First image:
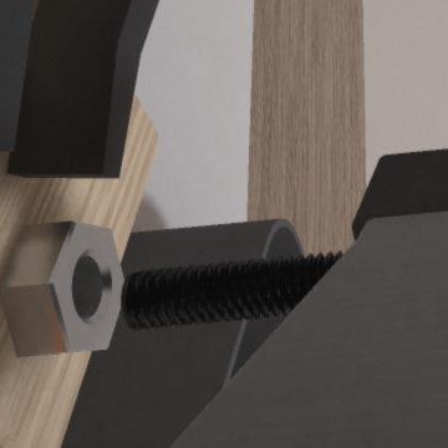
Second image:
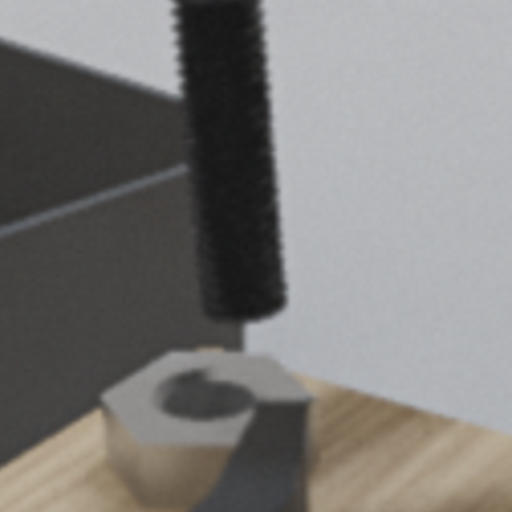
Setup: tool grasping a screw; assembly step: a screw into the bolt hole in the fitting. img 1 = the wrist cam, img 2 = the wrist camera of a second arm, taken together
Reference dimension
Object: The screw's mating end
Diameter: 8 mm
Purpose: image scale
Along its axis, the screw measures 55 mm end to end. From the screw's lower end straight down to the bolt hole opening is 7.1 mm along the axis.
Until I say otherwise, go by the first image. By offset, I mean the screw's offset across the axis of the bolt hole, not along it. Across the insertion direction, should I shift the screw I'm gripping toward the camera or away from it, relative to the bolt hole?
I should shift it away from the camera.
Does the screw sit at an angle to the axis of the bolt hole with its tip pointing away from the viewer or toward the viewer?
toward
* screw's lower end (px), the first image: (133, 300)
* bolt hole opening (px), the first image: (92, 286)
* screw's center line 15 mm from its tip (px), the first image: (249, 289)
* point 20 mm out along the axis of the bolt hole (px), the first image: (240, 272)
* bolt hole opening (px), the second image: (209, 393)
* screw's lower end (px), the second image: (244, 307)
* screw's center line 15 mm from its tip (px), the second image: (229, 145)
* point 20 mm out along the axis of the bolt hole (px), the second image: (196, 179)
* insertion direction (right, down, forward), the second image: [0.01, 0.91, 0.40]
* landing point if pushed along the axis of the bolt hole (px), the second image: (248, 380)
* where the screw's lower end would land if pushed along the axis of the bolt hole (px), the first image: (79, 305)
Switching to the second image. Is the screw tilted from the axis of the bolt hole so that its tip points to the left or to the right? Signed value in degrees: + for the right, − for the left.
2
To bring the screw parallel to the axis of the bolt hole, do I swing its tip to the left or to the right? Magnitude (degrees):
2 deg left
